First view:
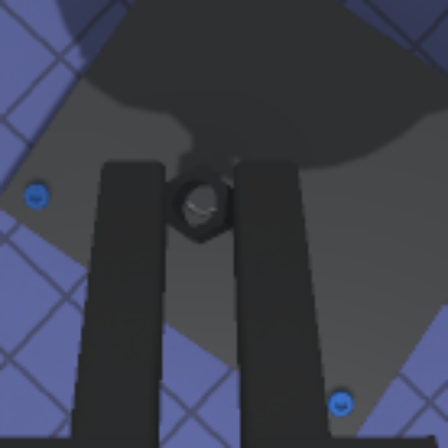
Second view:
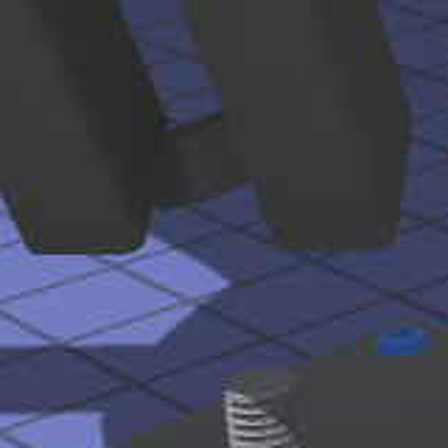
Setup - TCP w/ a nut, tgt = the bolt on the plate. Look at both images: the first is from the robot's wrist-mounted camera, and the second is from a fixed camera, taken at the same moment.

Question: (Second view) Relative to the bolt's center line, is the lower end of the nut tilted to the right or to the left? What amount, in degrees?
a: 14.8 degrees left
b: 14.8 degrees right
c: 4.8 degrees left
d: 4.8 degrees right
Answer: b

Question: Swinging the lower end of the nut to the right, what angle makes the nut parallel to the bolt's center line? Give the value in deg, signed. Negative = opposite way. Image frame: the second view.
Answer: -14.8

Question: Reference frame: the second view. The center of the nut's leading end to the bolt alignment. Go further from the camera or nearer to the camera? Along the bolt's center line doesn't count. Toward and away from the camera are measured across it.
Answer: further

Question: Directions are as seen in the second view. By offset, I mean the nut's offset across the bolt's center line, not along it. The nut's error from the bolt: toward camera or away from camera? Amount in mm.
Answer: Toward camera, 3 mm.

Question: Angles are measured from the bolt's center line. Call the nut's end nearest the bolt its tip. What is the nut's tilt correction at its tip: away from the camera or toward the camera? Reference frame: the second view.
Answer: The tip needs 12.3° away from the camera.

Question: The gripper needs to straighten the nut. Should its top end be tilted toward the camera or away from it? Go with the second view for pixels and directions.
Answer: toward
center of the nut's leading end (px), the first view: (205, 208)
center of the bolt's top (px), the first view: (203, 192)
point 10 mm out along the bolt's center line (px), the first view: (203, 189)
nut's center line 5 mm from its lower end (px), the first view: (194, 202)
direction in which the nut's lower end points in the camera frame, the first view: [0.30, 0.17, 0.94]
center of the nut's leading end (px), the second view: (226, 185)
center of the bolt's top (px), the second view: (259, 381)
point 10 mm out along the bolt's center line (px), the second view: (244, 263)
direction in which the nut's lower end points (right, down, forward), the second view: [0.35, 0.92, 0.19]
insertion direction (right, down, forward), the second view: [0.07, 0.93, 0.37]
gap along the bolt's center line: 18 mm
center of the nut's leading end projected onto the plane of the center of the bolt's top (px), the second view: (252, 397)
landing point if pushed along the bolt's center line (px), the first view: (204, 211)

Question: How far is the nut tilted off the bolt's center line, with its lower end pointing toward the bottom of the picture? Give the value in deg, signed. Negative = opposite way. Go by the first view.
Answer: 6.9
